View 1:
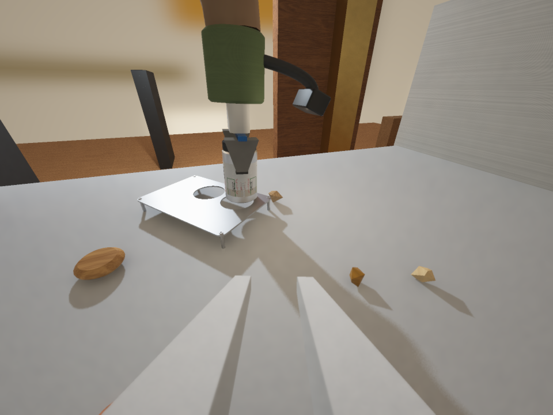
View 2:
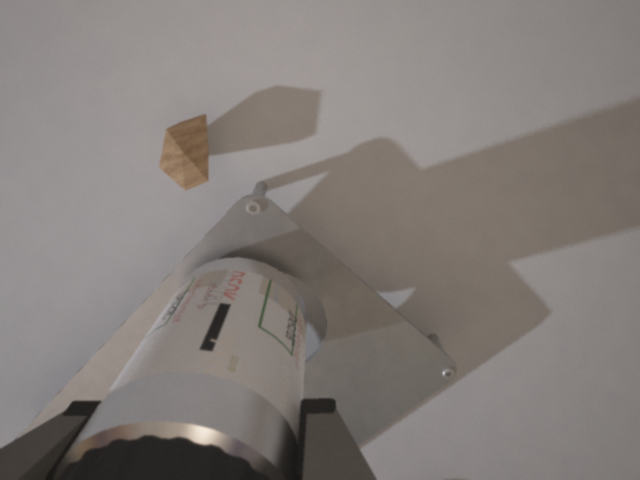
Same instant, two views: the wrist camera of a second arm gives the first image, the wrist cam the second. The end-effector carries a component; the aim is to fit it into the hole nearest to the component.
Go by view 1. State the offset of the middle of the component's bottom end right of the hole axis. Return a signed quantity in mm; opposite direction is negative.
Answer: +8.3
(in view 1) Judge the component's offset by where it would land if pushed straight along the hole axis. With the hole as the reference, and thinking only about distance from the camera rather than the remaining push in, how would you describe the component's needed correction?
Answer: Closer to the camera
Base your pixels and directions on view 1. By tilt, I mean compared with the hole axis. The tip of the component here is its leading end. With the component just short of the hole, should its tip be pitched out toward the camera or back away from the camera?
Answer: Back away from the camera
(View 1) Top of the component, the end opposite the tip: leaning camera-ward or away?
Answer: Away
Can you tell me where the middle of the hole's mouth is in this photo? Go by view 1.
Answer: [237, 201]
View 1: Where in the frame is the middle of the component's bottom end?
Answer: [241, 196]
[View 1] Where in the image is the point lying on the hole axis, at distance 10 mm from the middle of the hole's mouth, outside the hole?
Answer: [236, 195]
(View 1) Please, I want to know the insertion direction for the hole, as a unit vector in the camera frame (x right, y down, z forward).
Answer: [0.00, 0.86, 0.51]
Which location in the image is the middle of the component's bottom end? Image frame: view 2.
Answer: [241, 314]
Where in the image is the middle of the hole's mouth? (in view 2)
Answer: [261, 326]
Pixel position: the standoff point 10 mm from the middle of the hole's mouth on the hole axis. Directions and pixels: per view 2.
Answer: [258, 341]
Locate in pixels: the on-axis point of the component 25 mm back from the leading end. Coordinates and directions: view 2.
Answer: [227, 355]
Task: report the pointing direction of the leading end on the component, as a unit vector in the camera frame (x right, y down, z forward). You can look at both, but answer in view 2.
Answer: [0.00, -0.38, 0.93]
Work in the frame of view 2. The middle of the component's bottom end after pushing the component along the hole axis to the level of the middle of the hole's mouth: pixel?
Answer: [243, 309]
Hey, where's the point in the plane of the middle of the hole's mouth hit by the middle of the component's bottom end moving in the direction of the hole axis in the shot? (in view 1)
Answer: [241, 198]
